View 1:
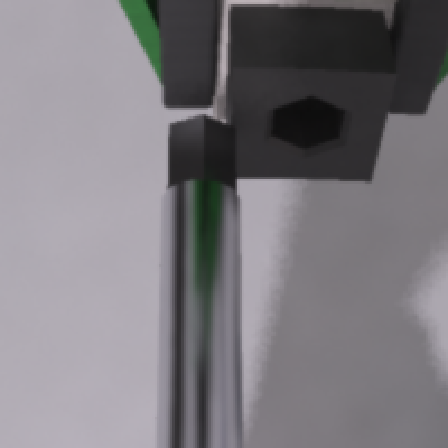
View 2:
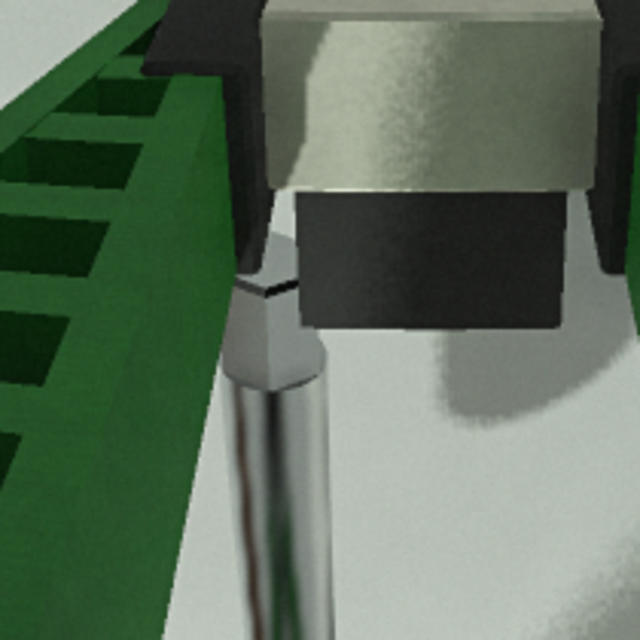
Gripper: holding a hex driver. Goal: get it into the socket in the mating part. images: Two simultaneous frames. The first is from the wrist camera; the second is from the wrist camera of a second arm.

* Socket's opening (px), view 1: (308, 127)
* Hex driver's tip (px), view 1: (201, 133)
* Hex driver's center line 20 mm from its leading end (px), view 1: (200, 278)
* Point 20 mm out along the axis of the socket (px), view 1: (322, 262)
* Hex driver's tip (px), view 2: (267, 258)
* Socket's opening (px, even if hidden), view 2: (430, 259)
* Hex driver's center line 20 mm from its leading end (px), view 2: (277, 442)
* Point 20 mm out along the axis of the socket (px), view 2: (430, 461)
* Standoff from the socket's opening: 1 mm
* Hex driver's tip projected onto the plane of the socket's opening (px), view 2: (267, 252)
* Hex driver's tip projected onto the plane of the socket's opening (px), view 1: (201, 130)

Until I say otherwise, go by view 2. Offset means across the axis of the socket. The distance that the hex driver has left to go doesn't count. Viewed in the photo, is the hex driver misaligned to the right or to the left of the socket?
Left

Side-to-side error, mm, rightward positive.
-12 mm

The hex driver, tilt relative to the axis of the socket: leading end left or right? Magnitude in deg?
1° right

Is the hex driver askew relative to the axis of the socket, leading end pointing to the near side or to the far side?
Near side

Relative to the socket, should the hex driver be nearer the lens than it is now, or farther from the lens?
Nearer

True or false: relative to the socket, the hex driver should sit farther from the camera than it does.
False

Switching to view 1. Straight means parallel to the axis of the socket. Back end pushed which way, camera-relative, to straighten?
Toward the camera.
